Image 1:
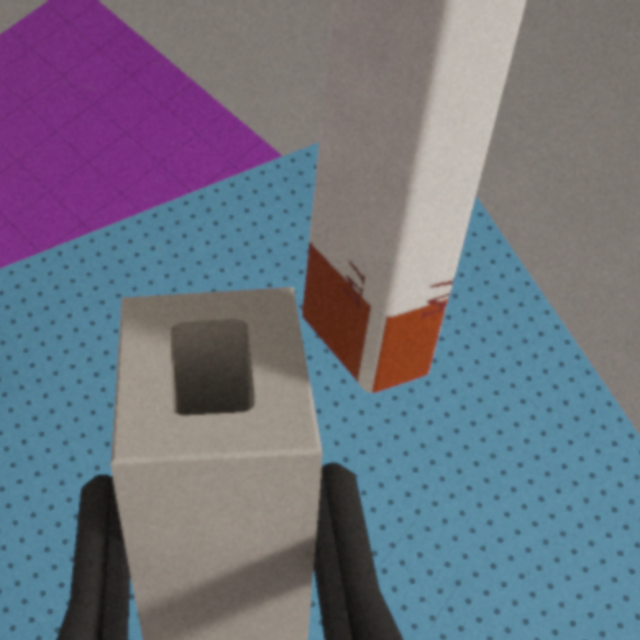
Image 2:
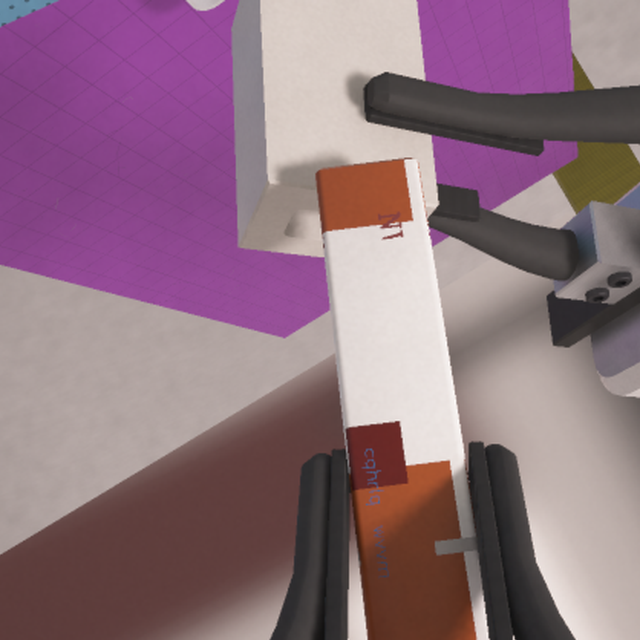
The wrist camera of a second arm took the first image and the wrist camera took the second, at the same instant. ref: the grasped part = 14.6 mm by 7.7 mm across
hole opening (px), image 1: (210, 364)
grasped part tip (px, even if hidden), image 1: (362, 348)
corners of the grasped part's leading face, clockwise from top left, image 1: (308, 321), (354, 307), (419, 376), (370, 393)
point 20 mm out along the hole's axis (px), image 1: (202, 196)
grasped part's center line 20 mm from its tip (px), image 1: (391, 178)
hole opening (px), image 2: (335, 228)
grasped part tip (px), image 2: (366, 175)
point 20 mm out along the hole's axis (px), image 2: (343, 343)
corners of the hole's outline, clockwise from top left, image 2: (296, 208), (390, 220), (370, 246), (281, 235)
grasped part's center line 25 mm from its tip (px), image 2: (388, 334)
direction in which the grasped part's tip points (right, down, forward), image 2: [-0.12, -0.95, 0.29]
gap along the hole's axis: 0.5 mm
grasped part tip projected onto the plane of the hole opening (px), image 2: (366, 172)
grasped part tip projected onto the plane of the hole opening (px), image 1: (361, 351)
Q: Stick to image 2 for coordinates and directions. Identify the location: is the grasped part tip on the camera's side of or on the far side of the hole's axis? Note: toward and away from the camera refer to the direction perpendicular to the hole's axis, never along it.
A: camera's side
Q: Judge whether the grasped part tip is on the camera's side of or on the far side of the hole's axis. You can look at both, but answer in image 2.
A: camera's side
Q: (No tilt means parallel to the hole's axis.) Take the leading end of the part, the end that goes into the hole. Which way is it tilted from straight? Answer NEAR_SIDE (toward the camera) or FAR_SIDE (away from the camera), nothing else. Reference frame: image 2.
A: FAR_SIDE
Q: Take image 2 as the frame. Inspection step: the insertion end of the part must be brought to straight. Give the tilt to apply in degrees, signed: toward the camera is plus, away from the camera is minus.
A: 1.5°
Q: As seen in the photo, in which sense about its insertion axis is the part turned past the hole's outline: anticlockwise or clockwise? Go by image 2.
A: anticlockwise
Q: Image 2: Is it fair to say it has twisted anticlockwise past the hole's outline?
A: Yes
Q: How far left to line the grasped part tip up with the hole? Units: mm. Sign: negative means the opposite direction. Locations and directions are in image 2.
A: +5.4
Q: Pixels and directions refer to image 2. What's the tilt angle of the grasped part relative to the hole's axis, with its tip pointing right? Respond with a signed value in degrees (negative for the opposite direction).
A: -2.6
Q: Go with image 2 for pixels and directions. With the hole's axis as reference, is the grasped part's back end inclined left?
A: no
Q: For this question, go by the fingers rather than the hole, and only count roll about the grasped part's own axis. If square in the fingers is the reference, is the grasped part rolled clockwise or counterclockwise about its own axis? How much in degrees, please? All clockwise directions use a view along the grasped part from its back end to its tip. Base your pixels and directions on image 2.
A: 1.2 degrees clockwise
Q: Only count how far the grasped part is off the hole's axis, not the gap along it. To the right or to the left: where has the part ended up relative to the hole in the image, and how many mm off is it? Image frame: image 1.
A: To the right, 16.1 mm
